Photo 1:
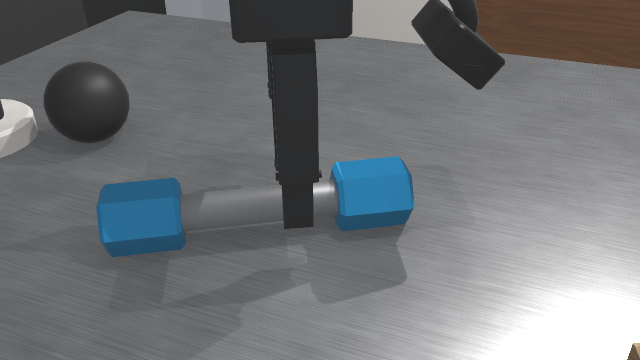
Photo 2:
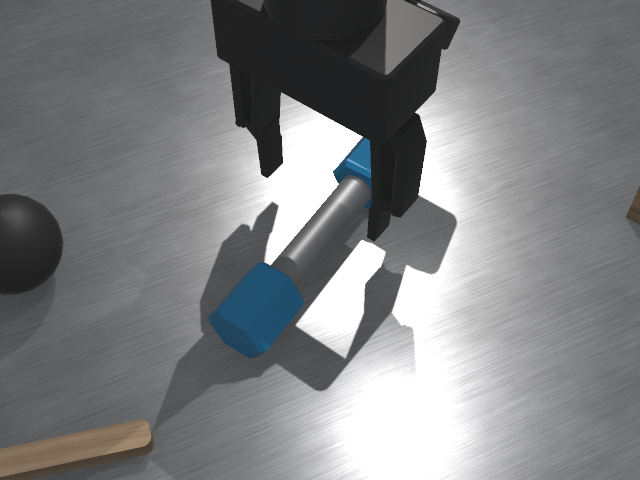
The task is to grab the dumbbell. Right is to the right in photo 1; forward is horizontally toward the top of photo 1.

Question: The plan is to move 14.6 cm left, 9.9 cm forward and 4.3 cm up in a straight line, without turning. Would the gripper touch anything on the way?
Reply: No
